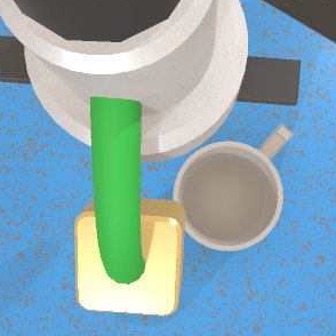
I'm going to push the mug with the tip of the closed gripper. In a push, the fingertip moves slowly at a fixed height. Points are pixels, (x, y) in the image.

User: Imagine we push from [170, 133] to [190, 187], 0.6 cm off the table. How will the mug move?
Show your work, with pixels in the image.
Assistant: In the image, it goes mostly down.
The center of mass is at [230, 192].
The push's line passes left of the center of mass.
Pushing down, left of the center of mass, turns it counterclockwise.
Answer: It slides, and turns counterclockwise by about 30° (seen from above).
